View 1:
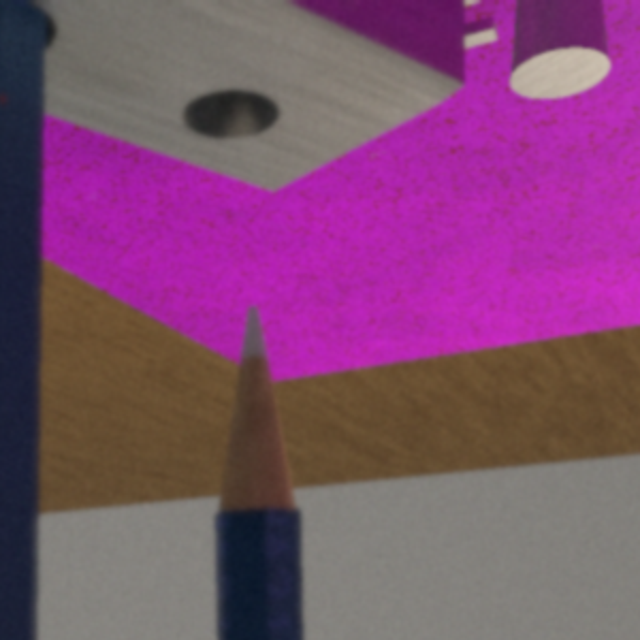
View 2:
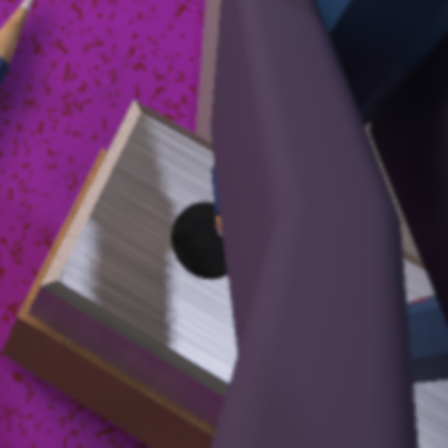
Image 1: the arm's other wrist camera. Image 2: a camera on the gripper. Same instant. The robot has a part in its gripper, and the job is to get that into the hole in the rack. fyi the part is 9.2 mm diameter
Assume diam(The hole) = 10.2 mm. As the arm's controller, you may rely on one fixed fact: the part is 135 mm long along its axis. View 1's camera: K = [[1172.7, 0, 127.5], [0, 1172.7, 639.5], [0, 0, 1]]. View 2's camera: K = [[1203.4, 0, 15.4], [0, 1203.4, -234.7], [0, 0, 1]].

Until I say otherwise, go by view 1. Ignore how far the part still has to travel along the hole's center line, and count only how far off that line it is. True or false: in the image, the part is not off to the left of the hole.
True
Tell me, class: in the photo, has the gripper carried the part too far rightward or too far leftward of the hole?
It has carried it too far rightward.
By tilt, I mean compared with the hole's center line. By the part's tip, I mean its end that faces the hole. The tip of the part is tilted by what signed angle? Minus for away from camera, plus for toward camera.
+4°
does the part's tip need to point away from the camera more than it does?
yes
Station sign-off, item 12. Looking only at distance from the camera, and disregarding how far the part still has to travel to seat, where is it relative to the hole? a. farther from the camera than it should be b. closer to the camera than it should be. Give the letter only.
b
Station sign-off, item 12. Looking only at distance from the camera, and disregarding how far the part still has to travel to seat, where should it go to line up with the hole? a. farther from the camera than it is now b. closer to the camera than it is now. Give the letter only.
a
